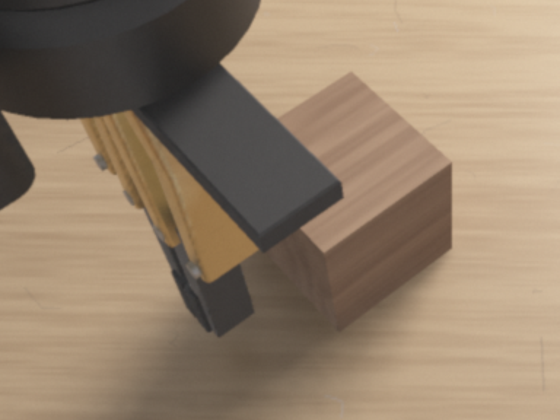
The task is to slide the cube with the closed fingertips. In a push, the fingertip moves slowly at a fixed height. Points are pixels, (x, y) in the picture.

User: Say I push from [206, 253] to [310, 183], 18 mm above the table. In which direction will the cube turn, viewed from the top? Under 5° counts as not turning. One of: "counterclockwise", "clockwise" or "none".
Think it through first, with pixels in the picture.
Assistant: In the picture, it goes mostly right.
The center of mass is at [345, 202]. Projected to the push's height, it's at [346, 212].
The push's line passes above the center of mass.
Pushing right, above the center of mass, turns it clockwise.
Answer: clockwise
